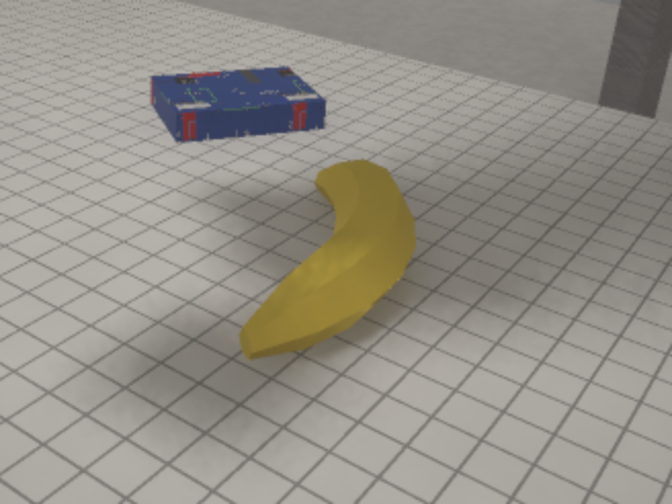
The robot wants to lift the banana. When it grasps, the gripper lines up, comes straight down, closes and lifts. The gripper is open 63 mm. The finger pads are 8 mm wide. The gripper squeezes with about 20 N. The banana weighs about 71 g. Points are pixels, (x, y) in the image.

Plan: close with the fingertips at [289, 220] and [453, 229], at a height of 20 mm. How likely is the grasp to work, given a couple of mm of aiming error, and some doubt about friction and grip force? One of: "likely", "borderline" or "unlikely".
borderline
